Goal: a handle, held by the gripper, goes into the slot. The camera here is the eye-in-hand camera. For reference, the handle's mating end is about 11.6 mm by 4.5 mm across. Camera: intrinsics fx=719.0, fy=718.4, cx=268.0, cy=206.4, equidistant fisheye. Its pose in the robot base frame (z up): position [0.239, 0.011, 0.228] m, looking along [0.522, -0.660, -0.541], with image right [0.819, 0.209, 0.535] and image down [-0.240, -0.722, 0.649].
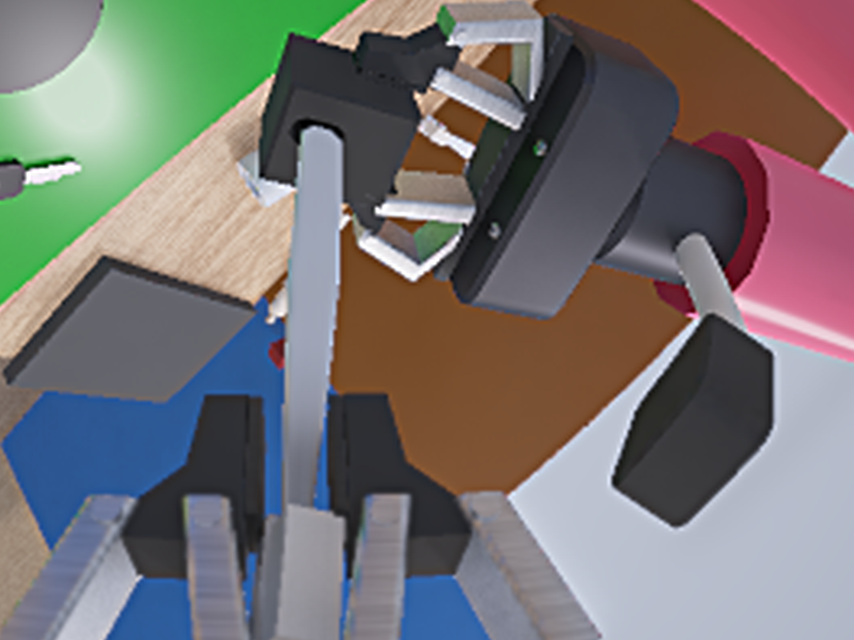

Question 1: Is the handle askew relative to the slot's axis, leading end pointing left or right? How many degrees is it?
Right, 5°
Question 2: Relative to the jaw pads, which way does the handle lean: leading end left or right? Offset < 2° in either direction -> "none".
Right
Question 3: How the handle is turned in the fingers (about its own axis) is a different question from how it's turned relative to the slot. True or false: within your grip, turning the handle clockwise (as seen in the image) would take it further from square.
True
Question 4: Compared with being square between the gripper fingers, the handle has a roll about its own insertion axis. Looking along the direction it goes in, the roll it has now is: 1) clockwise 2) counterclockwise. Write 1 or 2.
1
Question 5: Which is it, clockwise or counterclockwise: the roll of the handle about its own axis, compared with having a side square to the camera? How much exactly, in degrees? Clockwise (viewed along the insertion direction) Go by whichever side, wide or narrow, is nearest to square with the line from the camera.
Clockwise, 16°
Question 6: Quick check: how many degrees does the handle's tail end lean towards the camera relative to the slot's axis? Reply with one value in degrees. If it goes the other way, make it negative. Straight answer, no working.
-4
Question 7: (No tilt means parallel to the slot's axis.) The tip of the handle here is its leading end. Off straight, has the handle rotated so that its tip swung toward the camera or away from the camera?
Toward the camera
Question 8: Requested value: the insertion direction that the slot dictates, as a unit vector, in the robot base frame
[0.57, -0.13, -0.81]
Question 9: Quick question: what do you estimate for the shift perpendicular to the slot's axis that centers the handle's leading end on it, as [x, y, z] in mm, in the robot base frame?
[-0.2, -4.2, 0.5]
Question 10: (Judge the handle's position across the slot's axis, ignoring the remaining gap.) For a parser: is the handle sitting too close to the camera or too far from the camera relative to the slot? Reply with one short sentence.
It is too close to the camera.
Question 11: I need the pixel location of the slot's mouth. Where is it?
(317, 135)
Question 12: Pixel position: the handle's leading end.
(321, 132)
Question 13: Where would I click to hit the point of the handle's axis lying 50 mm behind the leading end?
(314, 252)
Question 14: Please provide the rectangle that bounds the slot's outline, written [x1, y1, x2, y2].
[289, 118, 344, 152]
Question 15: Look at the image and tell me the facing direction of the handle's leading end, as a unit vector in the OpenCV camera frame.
[0.09, -0.62, 0.78]
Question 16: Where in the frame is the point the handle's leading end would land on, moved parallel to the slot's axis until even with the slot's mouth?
(320, 122)
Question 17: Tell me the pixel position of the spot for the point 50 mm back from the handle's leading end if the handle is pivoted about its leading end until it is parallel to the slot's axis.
(333, 240)
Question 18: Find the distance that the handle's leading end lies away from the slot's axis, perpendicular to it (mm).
4 mm
